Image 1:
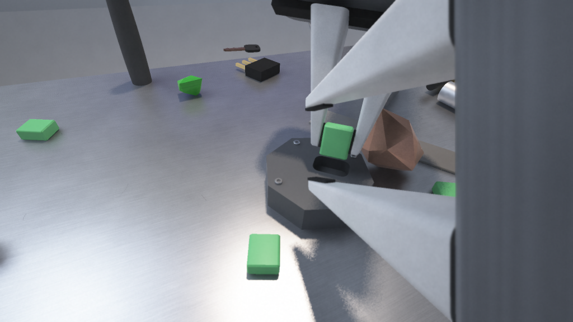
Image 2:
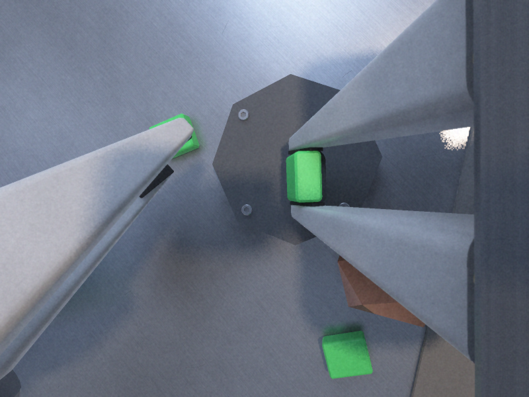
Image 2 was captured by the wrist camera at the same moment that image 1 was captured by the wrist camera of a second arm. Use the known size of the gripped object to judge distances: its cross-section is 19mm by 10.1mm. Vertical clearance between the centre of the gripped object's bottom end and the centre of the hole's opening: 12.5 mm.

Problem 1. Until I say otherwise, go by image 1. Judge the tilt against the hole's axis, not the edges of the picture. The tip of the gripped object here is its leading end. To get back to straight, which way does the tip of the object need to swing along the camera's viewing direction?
Away from the camera
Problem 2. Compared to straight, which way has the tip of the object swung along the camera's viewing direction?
Toward the camera
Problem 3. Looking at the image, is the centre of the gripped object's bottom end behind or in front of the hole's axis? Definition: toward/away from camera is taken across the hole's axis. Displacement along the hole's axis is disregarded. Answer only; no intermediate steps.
In front
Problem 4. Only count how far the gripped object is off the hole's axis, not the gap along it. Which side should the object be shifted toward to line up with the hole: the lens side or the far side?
the far side
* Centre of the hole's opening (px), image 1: [331, 165]
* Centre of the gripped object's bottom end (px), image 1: [333, 155]
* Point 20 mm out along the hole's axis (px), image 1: [336, 144]
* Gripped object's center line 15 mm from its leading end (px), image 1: [337, 135]
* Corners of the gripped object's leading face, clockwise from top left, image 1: [322, 150], [346, 155], [345, 160], [320, 154]
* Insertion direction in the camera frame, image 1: [-0.06, 0.75, 0.66]
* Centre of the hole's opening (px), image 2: [307, 178]
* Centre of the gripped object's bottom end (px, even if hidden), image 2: [297, 178]
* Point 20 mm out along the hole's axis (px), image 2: [303, 178]
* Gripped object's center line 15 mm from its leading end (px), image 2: [305, 177]
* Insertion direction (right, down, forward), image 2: [0.20, -0.06, 0.98]
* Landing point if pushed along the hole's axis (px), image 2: [300, 178]
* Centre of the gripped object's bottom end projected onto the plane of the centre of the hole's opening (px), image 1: [330, 168]
